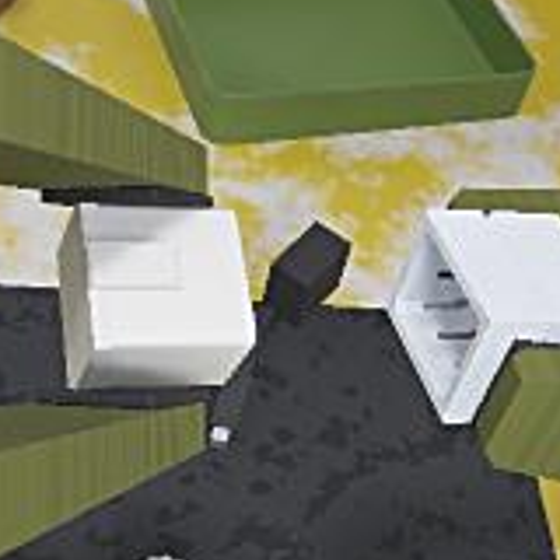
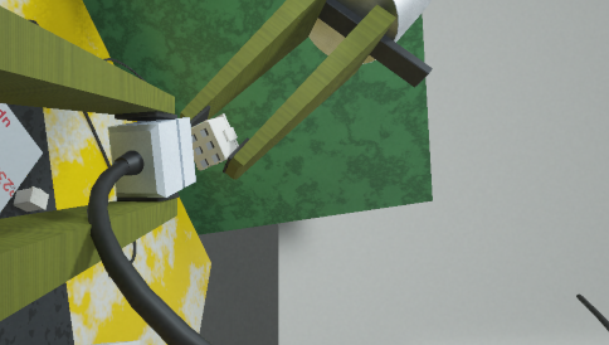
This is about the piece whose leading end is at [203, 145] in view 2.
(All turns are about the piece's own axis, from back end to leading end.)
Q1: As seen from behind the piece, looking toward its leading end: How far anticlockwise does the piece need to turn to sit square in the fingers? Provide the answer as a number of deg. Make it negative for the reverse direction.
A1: -27
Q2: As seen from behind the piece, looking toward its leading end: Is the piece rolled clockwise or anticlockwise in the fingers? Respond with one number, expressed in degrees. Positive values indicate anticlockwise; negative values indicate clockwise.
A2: 27
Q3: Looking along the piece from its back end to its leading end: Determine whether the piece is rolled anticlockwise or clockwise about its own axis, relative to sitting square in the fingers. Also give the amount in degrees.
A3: Anticlockwise, 27 degrees
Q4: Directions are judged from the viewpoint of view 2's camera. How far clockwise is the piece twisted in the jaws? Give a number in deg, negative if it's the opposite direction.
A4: 27
